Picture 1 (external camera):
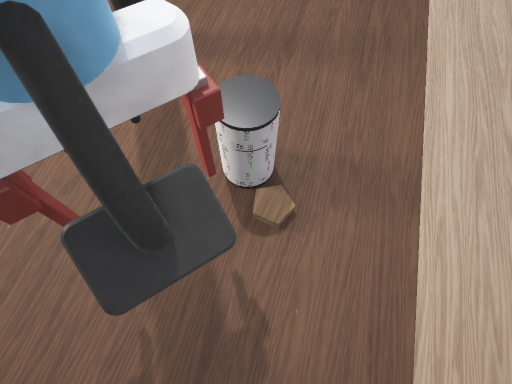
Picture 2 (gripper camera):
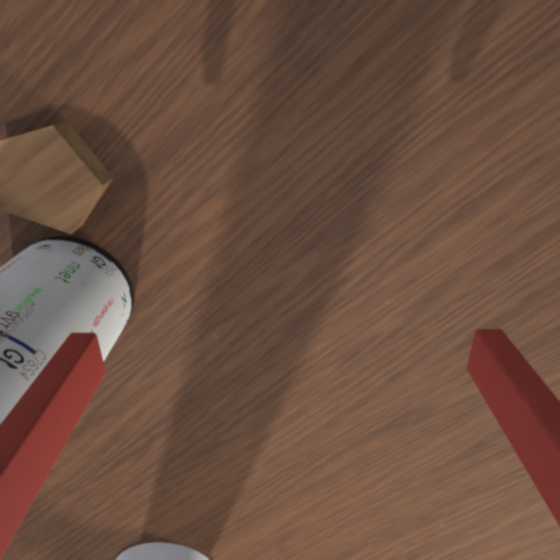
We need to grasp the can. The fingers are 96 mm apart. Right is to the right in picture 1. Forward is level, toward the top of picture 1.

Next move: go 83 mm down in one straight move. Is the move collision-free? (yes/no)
yes
